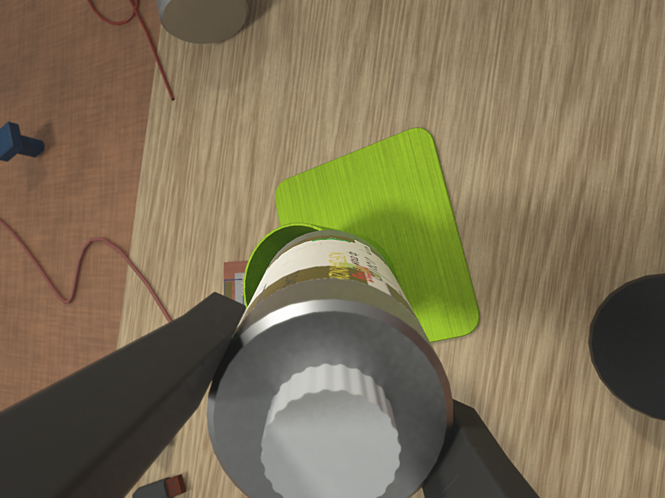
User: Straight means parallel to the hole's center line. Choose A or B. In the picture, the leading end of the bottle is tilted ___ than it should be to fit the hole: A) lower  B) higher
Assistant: B
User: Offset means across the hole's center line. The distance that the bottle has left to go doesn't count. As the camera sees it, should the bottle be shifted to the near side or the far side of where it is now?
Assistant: the far side
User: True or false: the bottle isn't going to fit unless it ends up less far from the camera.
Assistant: False
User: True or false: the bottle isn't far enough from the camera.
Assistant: True
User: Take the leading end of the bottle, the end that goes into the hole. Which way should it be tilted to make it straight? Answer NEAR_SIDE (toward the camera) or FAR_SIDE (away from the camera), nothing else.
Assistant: NEAR_SIDE
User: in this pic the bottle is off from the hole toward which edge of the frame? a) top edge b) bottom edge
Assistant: b
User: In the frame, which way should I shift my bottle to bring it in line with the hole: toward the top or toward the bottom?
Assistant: top
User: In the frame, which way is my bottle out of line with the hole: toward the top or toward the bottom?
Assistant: bottom
